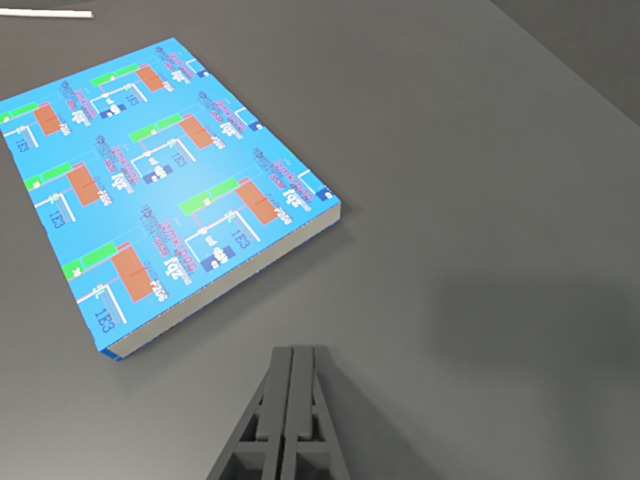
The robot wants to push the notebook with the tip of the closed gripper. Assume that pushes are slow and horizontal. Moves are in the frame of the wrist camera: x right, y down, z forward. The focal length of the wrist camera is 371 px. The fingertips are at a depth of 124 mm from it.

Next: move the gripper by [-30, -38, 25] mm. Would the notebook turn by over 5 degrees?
No.

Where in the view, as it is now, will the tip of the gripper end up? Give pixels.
[224, 243]
